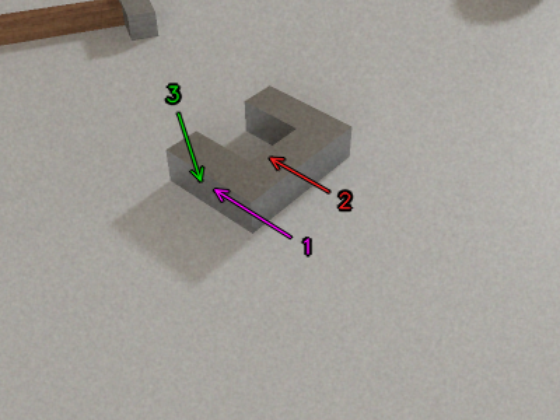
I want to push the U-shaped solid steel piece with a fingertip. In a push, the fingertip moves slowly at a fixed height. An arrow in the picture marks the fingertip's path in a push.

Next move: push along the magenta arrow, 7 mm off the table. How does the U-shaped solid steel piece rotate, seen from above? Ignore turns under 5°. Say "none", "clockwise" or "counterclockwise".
clockwise
